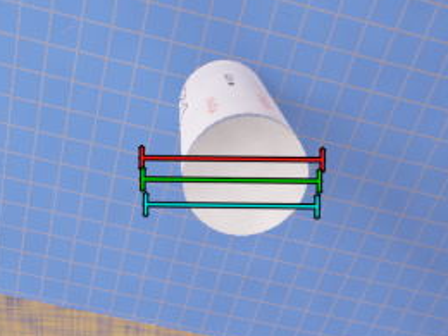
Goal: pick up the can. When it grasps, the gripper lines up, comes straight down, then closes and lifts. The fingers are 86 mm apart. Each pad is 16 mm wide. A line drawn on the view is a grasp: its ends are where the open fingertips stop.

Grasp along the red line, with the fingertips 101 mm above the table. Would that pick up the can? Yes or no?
Yes
